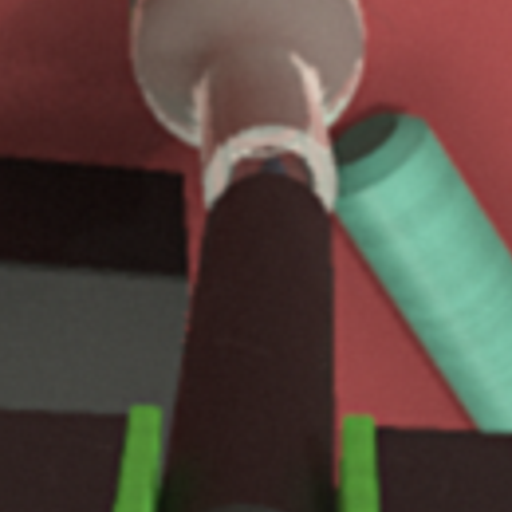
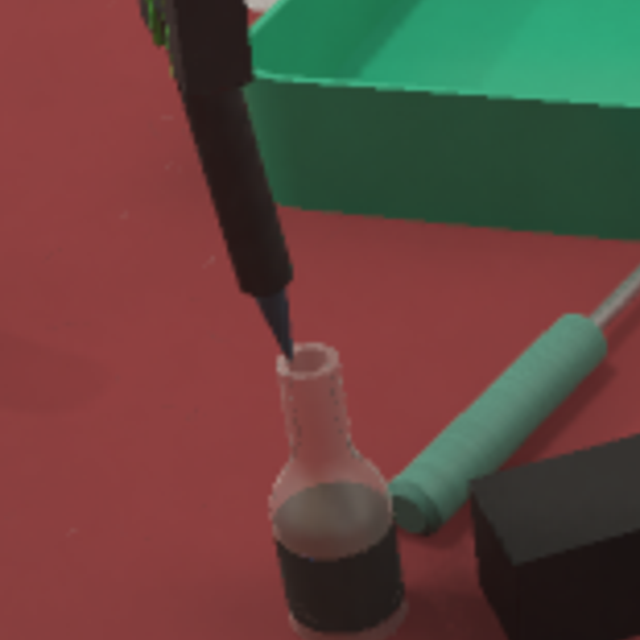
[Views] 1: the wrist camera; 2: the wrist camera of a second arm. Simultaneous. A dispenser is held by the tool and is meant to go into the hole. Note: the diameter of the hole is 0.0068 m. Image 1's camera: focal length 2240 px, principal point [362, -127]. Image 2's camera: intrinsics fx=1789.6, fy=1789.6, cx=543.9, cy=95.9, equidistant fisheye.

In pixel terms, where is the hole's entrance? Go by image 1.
[270, 187]

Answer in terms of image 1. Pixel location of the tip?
[273, 162]

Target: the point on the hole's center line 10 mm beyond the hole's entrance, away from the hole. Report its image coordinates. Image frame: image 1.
[280, 248]

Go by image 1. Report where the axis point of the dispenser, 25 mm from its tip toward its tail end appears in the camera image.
[264, 278]

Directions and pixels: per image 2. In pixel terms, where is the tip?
[290, 358]

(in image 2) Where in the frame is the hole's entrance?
[307, 360]

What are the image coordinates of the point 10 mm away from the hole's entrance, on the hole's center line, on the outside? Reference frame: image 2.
[299, 307]

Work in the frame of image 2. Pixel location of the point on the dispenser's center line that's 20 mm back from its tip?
[260, 260]

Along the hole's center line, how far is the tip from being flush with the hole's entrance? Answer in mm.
1.3 mm

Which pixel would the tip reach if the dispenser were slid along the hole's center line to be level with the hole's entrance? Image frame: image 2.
[291, 365]

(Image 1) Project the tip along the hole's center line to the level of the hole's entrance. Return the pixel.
[272, 155]

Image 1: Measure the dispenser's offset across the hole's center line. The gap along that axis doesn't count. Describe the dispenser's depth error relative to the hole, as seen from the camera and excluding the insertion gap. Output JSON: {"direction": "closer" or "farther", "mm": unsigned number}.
{"direction": "closer", "mm": 2.6}

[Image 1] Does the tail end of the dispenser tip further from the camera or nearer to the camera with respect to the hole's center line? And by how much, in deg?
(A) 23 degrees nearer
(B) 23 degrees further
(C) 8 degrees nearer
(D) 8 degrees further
C

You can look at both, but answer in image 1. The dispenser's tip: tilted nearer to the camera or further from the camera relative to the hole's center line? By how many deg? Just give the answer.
8 degrees further

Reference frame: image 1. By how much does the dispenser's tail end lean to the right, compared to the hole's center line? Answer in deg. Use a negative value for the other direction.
-4

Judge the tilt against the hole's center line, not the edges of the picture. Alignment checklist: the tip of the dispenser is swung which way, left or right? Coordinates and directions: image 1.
right

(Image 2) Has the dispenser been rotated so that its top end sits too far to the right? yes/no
no
